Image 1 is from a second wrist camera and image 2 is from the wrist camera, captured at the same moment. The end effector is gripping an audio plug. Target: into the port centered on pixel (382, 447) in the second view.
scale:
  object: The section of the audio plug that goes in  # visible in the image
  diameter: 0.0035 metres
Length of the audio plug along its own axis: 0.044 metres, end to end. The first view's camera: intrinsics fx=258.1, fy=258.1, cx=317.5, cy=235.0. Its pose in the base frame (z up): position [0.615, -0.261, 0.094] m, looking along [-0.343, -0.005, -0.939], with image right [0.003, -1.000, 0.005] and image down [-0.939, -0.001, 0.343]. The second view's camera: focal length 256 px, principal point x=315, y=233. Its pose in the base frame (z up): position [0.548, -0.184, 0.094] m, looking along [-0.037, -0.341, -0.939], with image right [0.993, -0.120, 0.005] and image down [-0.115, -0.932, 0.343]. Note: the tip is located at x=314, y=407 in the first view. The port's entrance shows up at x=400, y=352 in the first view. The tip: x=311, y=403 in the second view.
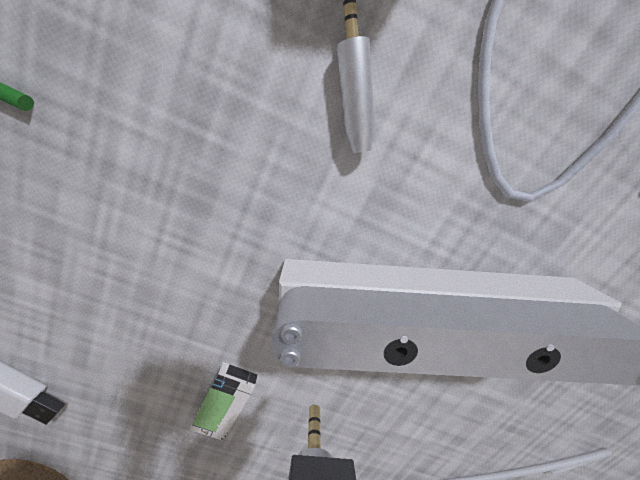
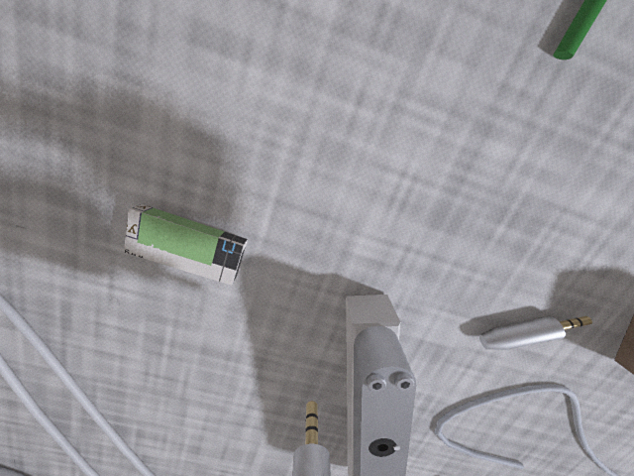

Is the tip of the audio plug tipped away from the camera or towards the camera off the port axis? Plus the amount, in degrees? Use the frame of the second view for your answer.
0°
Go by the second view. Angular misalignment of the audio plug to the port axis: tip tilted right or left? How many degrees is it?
0°
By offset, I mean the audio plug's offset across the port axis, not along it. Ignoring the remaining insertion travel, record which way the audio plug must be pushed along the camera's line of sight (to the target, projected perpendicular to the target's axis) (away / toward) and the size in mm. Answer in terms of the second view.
Away, 24 mm
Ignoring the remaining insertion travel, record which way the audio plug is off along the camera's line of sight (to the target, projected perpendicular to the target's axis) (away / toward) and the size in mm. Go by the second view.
Toward, 24 mm
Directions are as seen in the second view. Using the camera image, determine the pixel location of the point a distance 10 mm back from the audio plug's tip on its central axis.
x=311, y=438
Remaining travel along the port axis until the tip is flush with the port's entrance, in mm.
0 mm
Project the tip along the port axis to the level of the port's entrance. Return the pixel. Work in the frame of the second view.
x=311, y=403
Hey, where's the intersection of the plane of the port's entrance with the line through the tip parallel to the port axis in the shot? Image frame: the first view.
x=314, y=406
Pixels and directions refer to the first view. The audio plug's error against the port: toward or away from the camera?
Away
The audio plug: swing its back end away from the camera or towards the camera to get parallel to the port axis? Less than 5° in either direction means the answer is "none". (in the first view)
none
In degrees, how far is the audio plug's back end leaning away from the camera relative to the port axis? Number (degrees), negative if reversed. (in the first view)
0
